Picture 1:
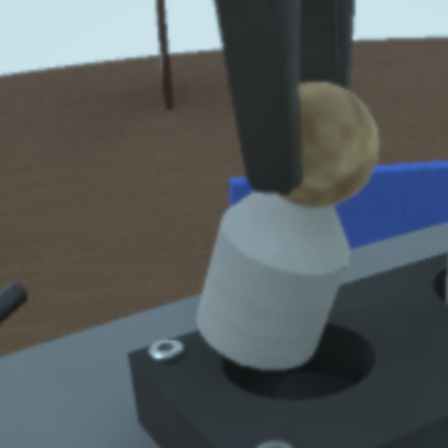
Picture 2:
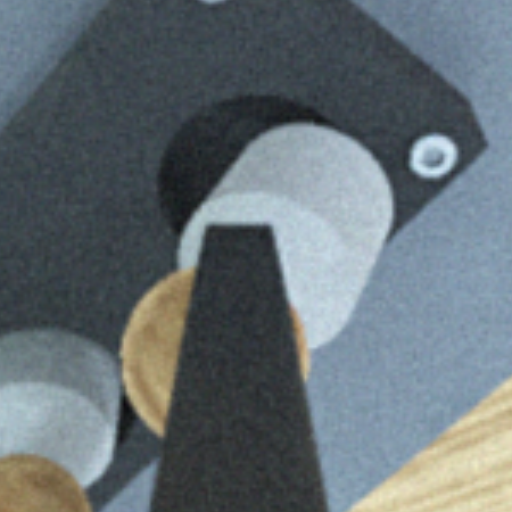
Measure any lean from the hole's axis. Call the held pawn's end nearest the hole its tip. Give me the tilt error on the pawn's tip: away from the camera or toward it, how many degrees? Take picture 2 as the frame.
Away from the camera, 3°
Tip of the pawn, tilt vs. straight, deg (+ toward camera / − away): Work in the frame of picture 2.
-3°
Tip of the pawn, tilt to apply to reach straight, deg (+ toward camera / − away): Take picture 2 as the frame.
3°
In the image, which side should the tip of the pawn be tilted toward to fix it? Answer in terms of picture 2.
Left
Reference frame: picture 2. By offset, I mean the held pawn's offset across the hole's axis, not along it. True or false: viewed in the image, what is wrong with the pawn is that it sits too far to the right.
True
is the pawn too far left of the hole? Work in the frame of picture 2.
no
